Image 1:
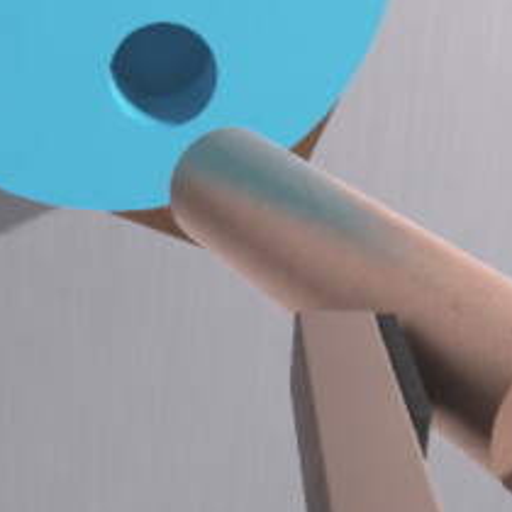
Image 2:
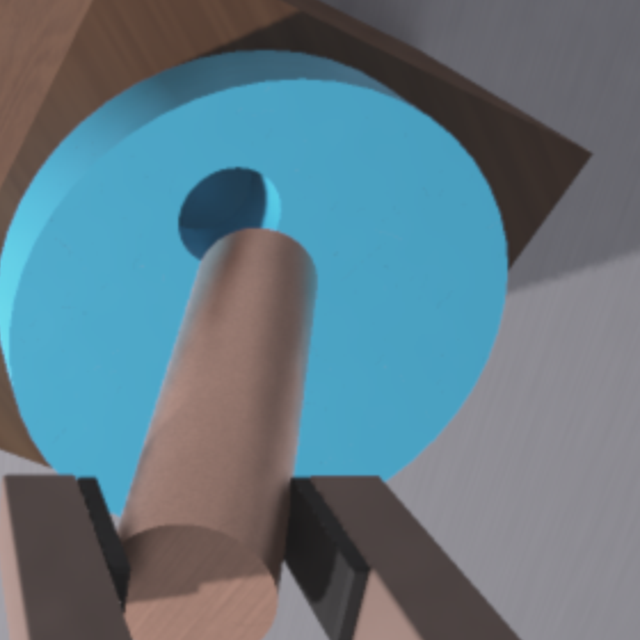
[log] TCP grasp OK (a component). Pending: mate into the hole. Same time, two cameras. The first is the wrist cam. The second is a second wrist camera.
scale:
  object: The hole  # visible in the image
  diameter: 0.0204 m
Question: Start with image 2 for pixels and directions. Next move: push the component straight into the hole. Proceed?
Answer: No. Tilt the component's rear end 21 deg to the right and 2 deg toward the top of the picture, pivoting on its leading end. Move the component 8.3 mm to the right and 5.0 mm toward the bottom of the picture. Then guide it straight in.
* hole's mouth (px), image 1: (163, 76)
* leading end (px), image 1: (225, 186)
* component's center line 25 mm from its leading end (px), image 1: (299, 236)
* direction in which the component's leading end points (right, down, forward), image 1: [-0.39, -0.37, 0.84]
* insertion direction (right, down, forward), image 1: [-0.04, -0.45, 0.89]
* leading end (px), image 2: (256, 283)
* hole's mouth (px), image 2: (229, 217)
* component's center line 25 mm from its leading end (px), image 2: (241, 351)
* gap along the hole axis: 45.0 mm
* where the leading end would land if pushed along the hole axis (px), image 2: (190, 193)
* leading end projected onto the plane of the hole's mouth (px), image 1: (207, 101)
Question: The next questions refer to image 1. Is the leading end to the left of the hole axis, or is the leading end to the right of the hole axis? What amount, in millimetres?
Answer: right, 7.5 mm
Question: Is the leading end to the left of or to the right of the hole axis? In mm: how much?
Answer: right, 7.5 mm
